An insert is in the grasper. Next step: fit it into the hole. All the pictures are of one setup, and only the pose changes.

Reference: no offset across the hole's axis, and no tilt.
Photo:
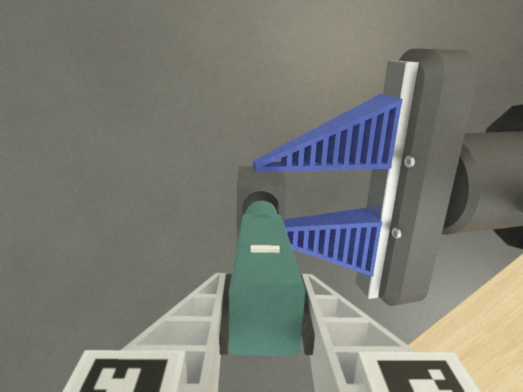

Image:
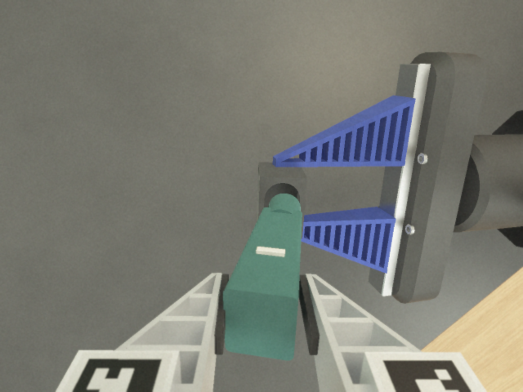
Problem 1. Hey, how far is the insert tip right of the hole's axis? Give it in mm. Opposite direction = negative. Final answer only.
+1

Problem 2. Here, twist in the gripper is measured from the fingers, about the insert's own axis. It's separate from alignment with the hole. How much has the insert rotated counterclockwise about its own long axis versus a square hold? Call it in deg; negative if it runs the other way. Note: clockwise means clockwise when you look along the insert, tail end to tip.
+1

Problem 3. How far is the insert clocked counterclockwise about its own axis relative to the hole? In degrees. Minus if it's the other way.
0

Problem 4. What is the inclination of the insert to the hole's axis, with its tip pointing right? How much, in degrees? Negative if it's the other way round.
+13
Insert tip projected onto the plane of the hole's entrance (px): x=281, y=203
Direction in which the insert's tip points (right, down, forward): [0.17, -0.46, 0.87]
